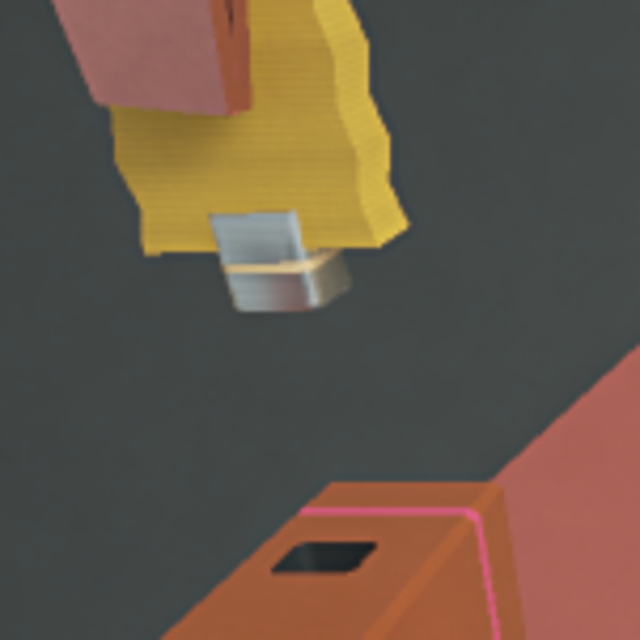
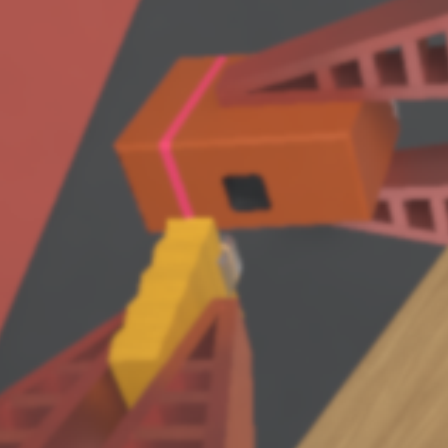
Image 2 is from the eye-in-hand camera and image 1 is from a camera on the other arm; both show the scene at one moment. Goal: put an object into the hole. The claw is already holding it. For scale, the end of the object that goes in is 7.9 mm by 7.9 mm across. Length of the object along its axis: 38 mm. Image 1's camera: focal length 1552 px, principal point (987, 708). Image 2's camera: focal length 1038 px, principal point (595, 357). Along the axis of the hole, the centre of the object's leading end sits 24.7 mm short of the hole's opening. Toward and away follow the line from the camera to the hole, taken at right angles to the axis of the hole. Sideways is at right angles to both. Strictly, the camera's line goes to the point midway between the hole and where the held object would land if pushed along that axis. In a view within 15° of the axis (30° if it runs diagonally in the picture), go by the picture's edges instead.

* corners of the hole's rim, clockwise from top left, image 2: (219, 175), (262, 172), (273, 210), (231, 213)
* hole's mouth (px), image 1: (325, 557)
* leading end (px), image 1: (294, 298)

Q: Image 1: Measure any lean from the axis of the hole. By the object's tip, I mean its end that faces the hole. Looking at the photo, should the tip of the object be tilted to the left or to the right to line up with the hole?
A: To the left.

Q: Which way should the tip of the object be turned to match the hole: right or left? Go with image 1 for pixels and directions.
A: Left
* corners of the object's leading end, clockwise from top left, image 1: (229, 313), (270, 287), (356, 284), (319, 311)
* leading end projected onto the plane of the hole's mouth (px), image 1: (349, 564)

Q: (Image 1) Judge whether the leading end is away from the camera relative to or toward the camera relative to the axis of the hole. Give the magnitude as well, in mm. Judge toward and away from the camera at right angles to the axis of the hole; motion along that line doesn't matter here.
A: toward, 2.8 mm

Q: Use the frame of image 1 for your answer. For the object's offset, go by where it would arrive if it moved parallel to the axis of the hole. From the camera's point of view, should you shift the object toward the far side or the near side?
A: The far side
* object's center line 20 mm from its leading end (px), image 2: (184, 329)

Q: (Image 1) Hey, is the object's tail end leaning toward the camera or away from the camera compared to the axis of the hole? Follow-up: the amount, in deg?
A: toward, 2 degrees
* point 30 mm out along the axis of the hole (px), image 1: (255, 230)
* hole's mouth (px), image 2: (246, 193)
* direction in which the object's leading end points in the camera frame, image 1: [0.04, 0.86, 0.51]
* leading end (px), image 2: (213, 252)

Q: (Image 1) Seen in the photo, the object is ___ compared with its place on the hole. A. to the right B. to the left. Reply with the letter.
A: A
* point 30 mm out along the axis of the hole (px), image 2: (199, 286)
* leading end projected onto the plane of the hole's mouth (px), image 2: (252, 178)
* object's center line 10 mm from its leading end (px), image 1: (262, 178)

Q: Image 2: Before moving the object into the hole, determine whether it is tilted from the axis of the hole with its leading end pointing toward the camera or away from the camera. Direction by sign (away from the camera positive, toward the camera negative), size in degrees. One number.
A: 0
